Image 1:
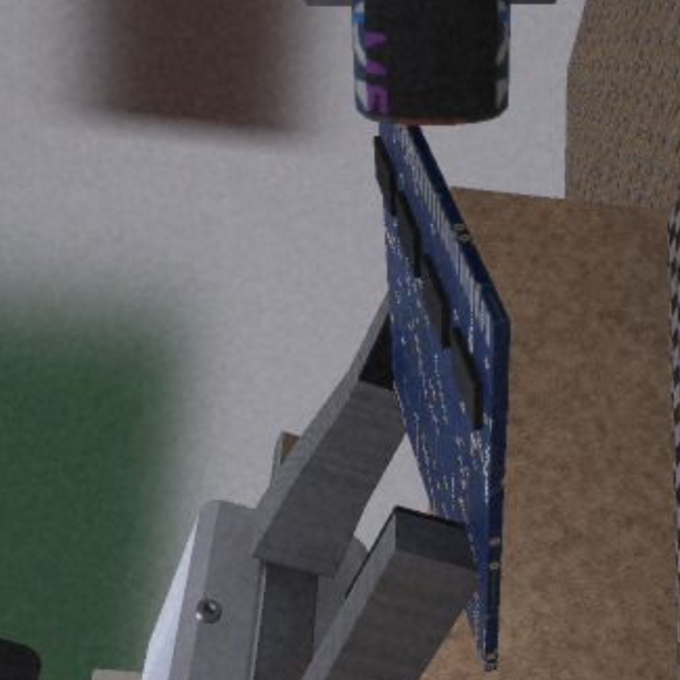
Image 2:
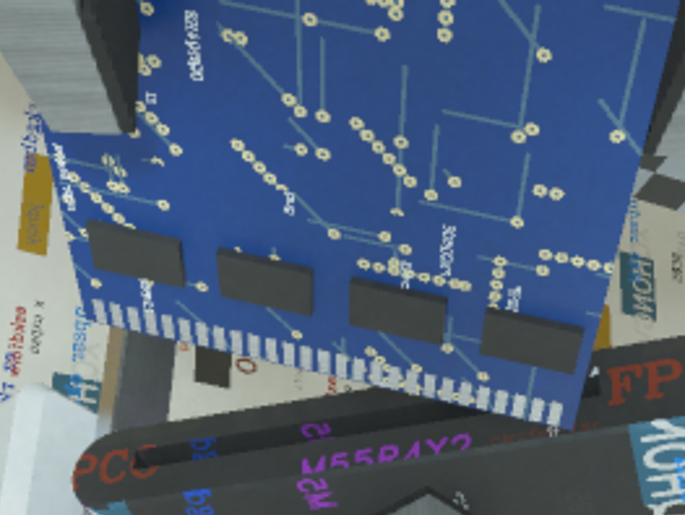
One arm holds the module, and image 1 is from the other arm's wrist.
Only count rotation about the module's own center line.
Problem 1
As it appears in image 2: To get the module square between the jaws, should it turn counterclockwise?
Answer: Yes

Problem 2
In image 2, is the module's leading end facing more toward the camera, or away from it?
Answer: Away

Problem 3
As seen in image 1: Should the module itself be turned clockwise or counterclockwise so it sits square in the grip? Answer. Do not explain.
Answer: Clockwise
